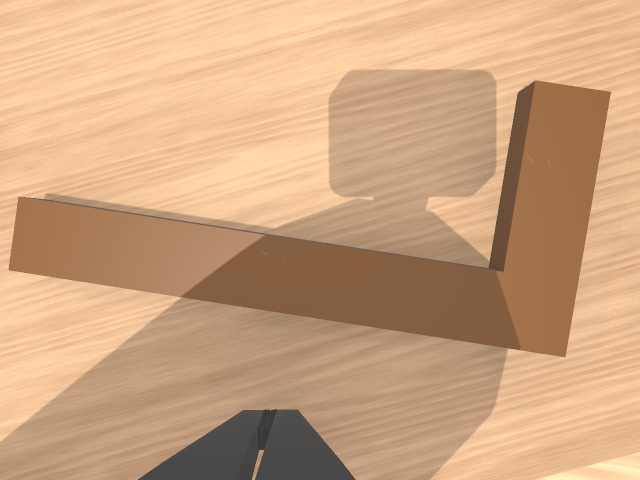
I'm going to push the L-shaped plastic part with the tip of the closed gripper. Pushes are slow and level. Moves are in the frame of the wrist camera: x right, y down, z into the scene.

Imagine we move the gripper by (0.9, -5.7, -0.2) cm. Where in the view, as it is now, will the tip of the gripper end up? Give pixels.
(301, 235)

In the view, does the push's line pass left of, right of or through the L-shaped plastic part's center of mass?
Left of it

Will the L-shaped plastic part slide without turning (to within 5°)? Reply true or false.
false

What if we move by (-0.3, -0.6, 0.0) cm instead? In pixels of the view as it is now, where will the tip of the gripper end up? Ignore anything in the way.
(261, 398)

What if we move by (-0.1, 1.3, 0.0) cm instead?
(267, 459)
